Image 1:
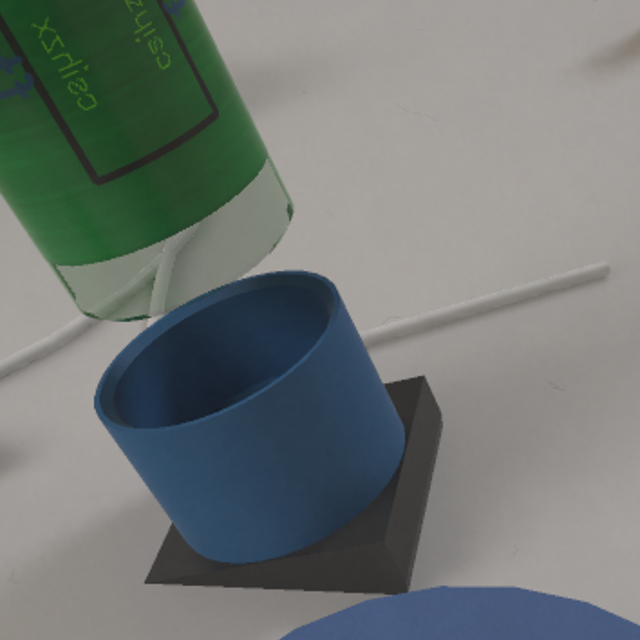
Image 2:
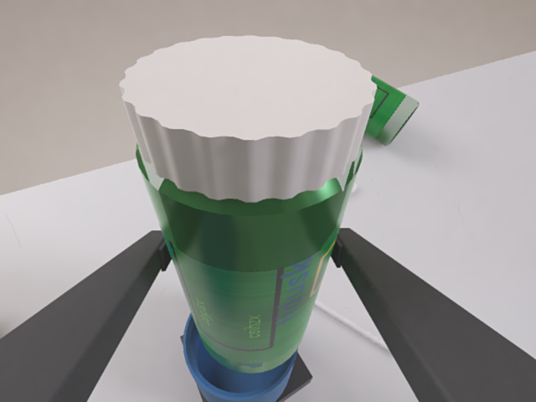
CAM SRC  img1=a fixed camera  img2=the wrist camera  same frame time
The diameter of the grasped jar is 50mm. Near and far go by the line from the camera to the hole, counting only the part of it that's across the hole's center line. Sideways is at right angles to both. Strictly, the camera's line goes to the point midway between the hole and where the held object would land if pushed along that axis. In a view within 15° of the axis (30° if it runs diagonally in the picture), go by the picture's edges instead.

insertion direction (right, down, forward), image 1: [0.31, 0.75, 0.59]
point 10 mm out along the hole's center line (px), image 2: (241, 323)
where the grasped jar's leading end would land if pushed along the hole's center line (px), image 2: (252, 328)

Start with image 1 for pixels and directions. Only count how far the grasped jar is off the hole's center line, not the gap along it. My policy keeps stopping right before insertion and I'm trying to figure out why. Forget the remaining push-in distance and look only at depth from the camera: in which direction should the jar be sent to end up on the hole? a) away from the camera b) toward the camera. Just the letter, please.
b

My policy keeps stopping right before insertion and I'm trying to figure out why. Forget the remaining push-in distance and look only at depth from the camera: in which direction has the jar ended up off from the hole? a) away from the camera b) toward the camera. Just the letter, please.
a
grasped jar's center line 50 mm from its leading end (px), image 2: (252, 250)
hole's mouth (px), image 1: (217, 345)
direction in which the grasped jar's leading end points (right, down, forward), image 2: [-0.03, 0.71, 0.70]
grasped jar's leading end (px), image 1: (189, 257)
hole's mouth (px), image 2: (241, 331)
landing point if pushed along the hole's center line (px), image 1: (230, 329)
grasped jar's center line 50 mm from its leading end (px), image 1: (59, 30)
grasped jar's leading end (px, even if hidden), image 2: (252, 313)
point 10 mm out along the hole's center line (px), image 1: (195, 308)

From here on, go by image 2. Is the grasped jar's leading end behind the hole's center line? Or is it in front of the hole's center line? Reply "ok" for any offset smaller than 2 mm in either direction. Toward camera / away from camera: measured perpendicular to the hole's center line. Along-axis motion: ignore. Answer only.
ok

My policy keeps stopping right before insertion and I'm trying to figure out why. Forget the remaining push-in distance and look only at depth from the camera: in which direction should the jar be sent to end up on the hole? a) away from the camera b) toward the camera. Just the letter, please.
b
